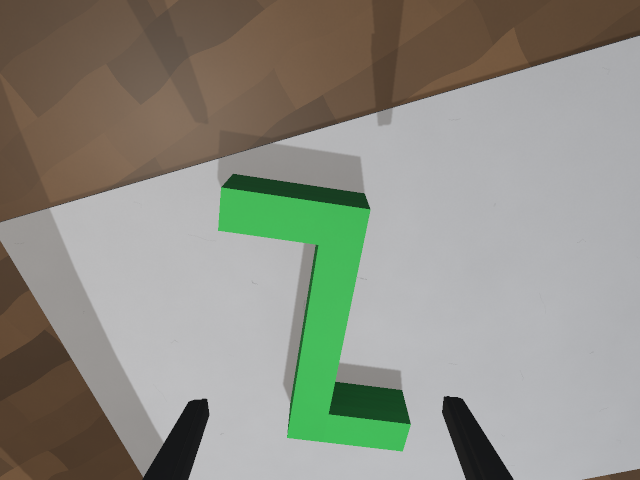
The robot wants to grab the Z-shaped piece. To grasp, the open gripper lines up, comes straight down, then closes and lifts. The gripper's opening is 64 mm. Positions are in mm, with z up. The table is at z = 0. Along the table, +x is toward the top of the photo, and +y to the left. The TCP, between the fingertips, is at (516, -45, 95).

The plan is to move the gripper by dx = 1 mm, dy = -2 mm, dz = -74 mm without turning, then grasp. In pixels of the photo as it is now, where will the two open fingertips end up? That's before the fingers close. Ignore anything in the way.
(255, 281) and (402, 279)

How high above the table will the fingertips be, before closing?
21 mm

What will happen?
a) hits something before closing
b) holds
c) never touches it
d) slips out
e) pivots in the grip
b

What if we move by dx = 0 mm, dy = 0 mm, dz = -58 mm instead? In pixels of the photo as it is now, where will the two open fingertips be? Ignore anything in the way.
(244, 300) and (403, 298)

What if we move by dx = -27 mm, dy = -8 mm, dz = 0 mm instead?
(243, 477) and (458, 475)

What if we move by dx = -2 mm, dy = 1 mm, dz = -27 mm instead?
(226, 352) and (416, 350)

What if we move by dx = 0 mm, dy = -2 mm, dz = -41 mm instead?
(242, 323) and (417, 321)

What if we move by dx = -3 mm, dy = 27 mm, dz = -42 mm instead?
(164, 330) and (338, 328)

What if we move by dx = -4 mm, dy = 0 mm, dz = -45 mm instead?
(239, 328) and (409, 326)
